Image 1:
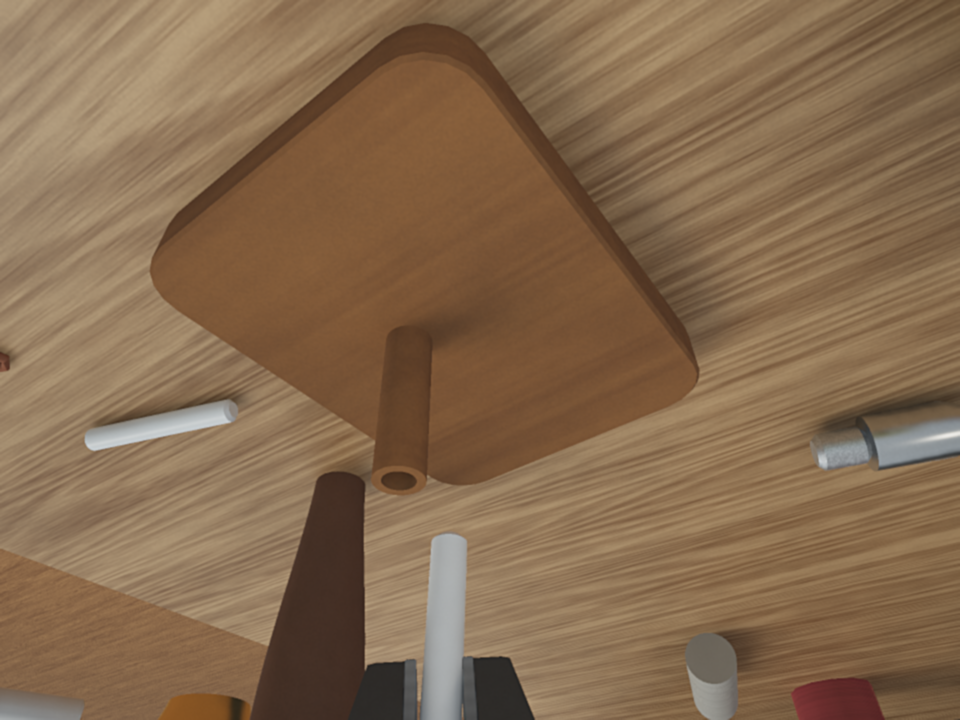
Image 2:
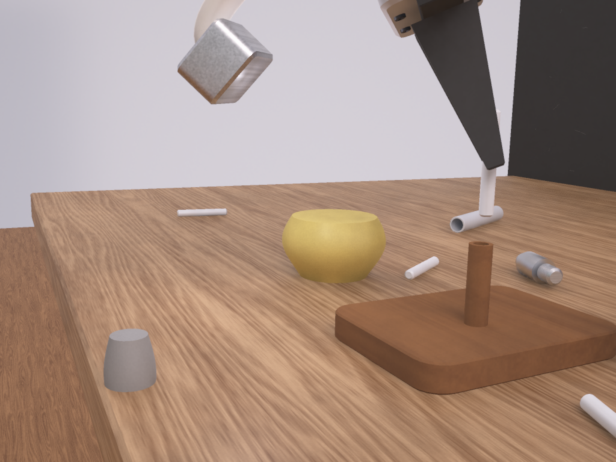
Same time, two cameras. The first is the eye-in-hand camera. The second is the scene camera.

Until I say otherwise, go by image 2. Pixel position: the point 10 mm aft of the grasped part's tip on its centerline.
[487, 193]
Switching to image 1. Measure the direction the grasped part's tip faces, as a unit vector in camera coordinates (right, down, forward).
[0.02, -0.74, 0.67]
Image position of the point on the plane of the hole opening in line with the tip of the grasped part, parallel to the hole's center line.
[450, 486]
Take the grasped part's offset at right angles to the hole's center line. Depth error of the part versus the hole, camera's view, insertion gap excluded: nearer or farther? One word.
farther
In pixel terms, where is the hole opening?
[398, 481]
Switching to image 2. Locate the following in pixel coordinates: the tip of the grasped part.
[485, 216]
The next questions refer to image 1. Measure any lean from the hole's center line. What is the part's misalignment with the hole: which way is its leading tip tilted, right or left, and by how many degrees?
Right, 2 degrees
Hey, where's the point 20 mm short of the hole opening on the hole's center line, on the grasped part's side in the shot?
[391, 585]
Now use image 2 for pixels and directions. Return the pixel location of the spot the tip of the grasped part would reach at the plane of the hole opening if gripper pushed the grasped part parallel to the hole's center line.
[484, 239]
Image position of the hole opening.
[481, 243]
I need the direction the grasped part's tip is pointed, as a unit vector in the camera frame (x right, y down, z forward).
[-0.01, 0.98, 0.22]
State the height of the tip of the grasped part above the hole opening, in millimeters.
10.4
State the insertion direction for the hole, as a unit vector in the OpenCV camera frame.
[-0.02, 0.98, 0.19]
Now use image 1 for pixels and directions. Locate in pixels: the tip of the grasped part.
[449, 537]
